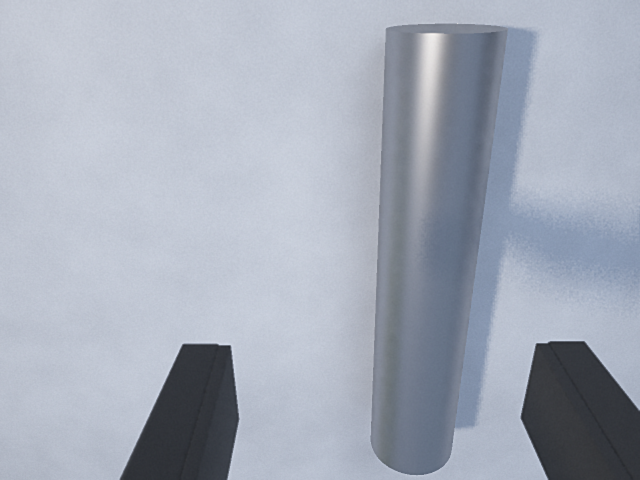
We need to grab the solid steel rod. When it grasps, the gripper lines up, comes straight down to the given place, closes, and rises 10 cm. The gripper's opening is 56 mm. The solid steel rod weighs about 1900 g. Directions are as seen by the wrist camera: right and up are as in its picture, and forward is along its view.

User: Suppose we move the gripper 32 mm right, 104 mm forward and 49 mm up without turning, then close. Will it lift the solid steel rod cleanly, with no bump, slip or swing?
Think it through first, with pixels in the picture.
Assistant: Open fingertips: [360, 184] and [503, 183]
Their height above the table: 17 mm
Way in: clear.
The fingers overlap it by 23 mm from their tips.
Width at the pads: 39 mm
Once gripped, the pads press on it head-on.
Weight: about 1900 g
Center of mass: [424, 275], 40 mm horizontally from the middle of where it's gripped
That's more twist than the pads can resist.
Answer: No
